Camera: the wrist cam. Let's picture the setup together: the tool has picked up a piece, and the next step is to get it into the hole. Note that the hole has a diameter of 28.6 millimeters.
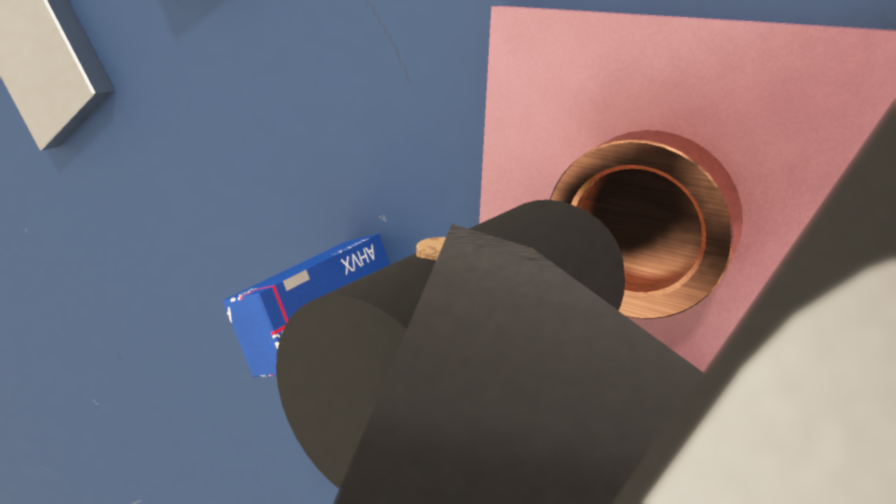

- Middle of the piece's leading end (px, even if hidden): [563, 264]
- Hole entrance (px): [632, 233]
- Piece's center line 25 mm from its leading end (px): [510, 302]
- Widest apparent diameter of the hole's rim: 132 px
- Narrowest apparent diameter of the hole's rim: 121 px
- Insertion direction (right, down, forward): [0.51, -0.32, 0.80]
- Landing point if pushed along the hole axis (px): [584, 246]
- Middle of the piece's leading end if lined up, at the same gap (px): [615, 251]
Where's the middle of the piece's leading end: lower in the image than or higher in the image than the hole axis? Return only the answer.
Lower
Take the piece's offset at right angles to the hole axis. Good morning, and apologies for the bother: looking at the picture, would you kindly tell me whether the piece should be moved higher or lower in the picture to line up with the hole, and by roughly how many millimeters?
Higher, by 5 mm
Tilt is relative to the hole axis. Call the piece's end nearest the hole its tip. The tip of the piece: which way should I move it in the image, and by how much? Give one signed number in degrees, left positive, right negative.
2°
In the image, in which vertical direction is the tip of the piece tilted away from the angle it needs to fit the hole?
Down
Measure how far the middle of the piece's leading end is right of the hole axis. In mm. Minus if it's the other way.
-11
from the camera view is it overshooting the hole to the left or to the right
to the left
